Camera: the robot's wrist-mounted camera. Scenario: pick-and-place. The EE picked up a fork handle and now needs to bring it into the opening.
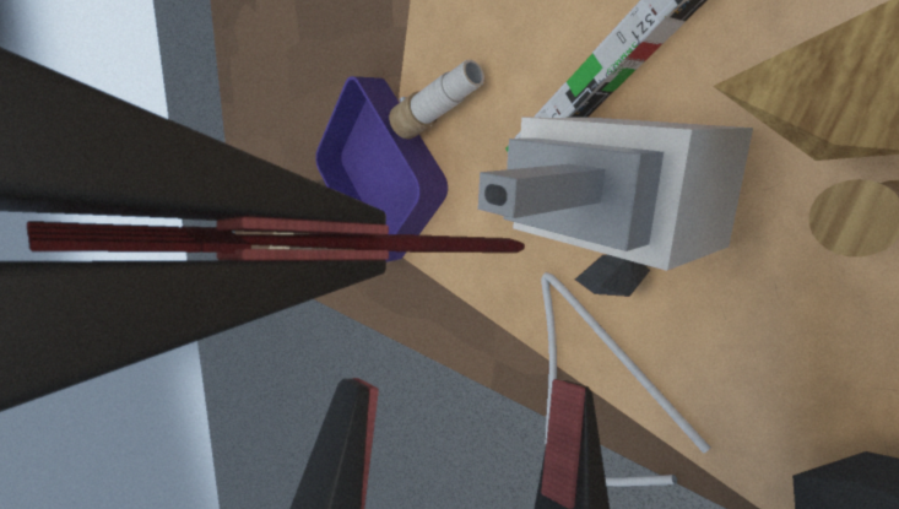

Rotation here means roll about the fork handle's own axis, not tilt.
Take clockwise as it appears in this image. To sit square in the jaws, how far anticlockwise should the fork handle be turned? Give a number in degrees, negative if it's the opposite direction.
14
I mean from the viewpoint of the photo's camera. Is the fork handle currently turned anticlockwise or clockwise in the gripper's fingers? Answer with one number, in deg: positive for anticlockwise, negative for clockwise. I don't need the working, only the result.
-14
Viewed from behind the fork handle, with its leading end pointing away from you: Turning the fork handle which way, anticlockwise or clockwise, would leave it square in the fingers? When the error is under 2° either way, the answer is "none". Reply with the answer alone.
Anticlockwise
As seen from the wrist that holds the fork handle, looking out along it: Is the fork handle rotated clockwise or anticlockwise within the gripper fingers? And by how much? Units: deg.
Clockwise, 14°
